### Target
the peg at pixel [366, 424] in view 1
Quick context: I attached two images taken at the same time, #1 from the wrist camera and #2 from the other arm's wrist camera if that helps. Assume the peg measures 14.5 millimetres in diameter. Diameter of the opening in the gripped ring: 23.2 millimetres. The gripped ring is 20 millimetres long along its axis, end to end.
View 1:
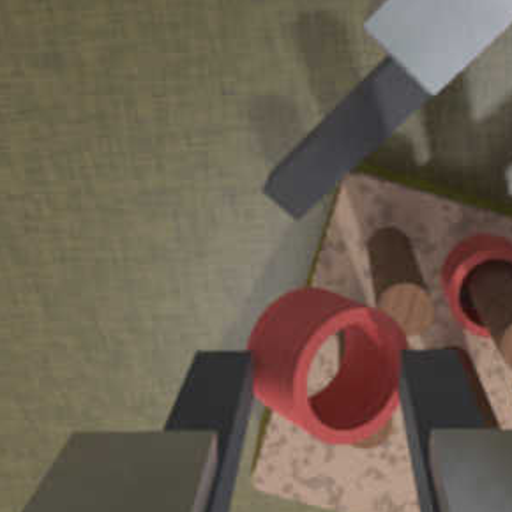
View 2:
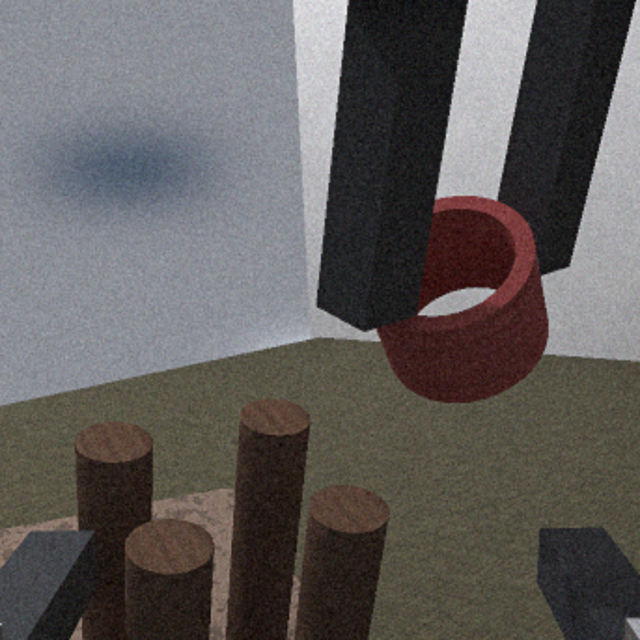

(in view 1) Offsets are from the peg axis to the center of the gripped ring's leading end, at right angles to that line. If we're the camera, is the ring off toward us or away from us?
toward us
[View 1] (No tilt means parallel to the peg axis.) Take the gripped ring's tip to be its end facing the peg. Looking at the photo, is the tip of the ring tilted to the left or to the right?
To the left.
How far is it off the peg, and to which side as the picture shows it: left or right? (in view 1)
15.2 mm to the left
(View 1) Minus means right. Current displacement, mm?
15.2 mm
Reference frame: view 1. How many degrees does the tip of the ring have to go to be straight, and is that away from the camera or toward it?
1.9°, toward the camera
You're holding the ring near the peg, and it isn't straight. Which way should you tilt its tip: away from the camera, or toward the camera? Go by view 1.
toward
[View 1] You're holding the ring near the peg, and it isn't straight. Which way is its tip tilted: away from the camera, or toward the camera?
away
